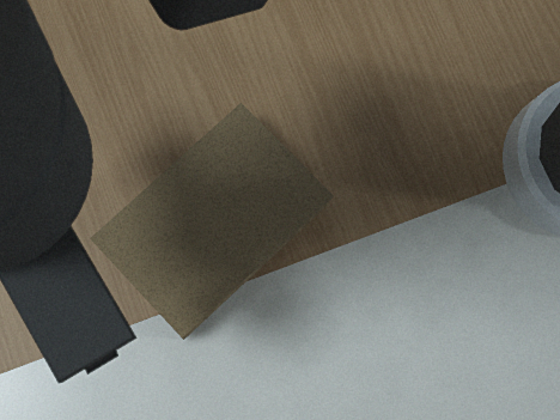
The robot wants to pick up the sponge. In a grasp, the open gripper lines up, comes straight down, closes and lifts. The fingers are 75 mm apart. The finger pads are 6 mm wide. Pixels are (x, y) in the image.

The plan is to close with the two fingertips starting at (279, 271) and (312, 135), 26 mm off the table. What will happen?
It slips out as the fingers close.
